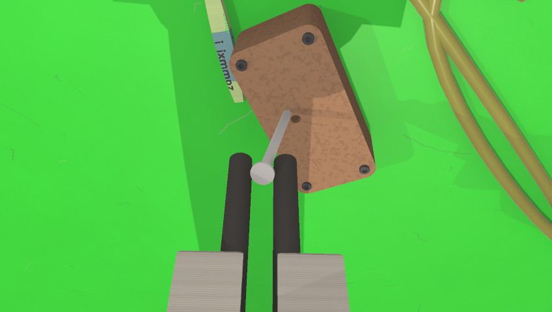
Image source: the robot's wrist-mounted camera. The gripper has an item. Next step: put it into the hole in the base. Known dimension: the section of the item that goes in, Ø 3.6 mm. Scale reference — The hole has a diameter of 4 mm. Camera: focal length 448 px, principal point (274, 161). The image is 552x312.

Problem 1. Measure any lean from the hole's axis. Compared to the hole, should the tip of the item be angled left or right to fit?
Left.

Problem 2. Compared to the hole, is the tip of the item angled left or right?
Right.

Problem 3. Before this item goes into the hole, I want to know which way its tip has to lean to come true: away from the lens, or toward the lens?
Toward the lens

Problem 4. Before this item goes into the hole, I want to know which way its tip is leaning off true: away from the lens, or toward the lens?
Away from the lens

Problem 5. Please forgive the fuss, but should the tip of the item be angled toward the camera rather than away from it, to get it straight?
Yes

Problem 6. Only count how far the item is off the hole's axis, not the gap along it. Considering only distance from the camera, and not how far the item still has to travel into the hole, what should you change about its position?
Move it farther from the camera

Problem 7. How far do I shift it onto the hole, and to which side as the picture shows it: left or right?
3.5 mm to the right

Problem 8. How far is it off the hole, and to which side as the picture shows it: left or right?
3.5 mm to the left

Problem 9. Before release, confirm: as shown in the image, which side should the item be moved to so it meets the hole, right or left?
Right
